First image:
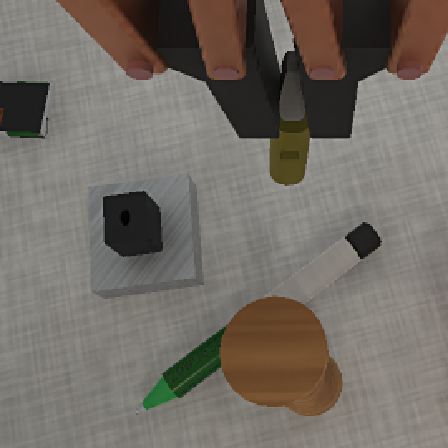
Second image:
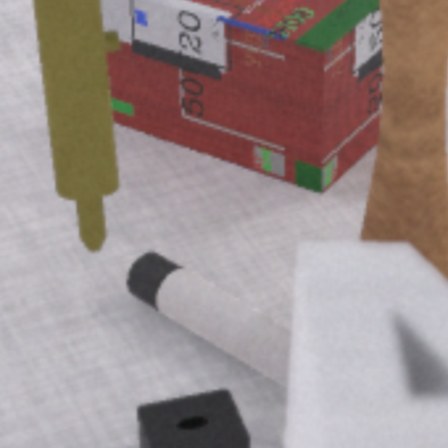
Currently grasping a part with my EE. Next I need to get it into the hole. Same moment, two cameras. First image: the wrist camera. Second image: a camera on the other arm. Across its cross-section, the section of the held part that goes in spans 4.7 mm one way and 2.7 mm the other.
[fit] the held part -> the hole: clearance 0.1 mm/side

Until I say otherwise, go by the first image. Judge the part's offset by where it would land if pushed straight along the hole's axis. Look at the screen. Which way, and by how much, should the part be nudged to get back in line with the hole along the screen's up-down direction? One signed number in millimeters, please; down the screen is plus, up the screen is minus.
+11.1 mm
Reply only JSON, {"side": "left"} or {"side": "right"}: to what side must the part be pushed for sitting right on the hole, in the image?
{"side": "left"}
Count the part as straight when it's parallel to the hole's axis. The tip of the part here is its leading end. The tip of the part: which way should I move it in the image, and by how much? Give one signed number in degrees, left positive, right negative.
-7°
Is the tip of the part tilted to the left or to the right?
The tip is tilted to the left.
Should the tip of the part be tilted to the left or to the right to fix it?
The tip should be tilted to the right.
